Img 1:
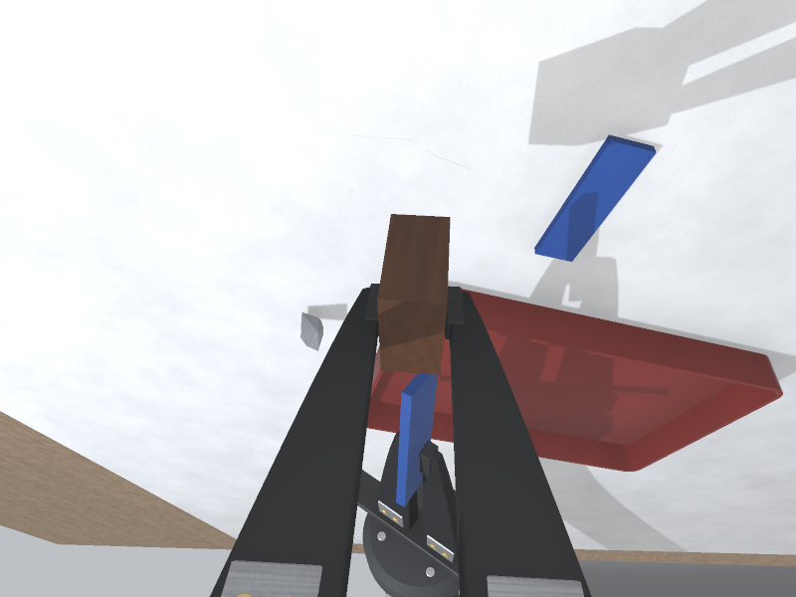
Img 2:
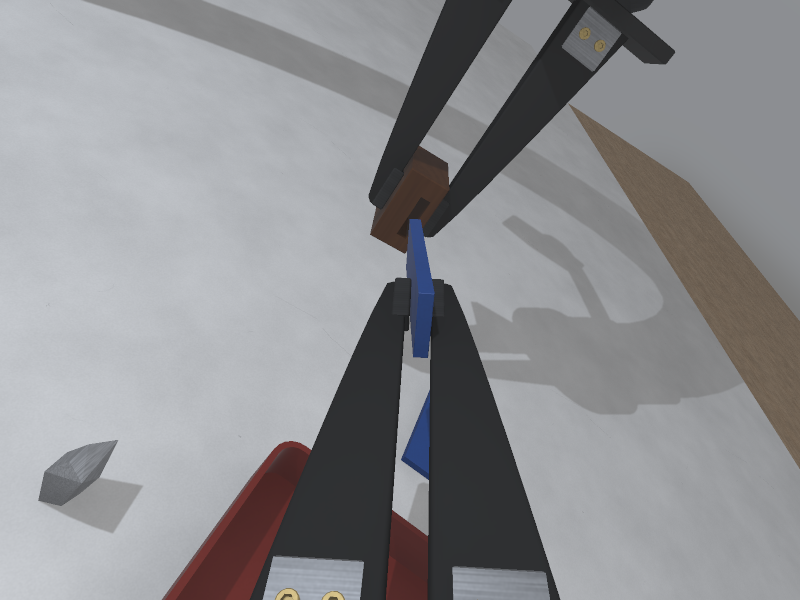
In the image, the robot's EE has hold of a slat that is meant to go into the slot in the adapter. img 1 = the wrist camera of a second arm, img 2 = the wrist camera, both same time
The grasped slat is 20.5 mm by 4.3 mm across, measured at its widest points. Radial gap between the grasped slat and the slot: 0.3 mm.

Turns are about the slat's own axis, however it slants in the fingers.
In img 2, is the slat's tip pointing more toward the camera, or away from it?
away
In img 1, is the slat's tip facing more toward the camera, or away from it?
toward
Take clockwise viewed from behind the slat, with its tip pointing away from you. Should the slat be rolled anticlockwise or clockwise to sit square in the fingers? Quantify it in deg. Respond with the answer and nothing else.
anticlockwise, 2°
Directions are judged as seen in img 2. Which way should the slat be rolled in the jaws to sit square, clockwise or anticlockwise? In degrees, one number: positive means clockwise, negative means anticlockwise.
-2
